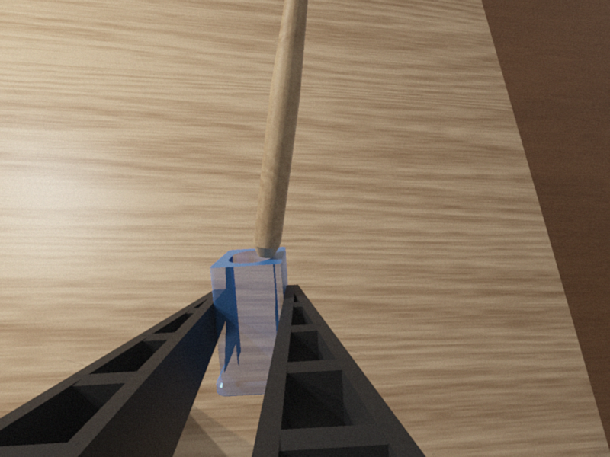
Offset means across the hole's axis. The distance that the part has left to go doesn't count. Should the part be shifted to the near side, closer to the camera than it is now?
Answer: No
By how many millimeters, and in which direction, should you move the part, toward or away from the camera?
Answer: 3.6 mm away from the camera
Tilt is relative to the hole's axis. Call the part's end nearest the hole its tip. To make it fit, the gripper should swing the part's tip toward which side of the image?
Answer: Right
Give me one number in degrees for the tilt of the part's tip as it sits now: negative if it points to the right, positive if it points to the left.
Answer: +10°
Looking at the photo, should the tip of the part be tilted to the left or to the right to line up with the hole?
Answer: To the right.
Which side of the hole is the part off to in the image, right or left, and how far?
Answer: Right, 4.7 mm
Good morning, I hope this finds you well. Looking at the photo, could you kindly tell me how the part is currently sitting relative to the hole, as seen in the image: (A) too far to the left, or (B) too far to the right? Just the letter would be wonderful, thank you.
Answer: B
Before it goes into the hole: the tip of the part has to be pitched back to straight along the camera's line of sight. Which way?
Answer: Toward the lens
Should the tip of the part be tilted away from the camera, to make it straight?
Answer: No
